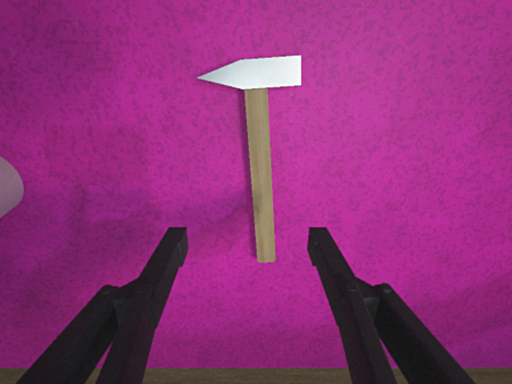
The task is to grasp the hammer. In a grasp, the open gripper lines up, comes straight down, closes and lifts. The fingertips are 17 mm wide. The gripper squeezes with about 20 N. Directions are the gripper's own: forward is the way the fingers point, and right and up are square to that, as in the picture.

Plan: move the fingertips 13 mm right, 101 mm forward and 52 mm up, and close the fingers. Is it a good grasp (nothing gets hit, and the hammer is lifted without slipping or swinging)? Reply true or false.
true
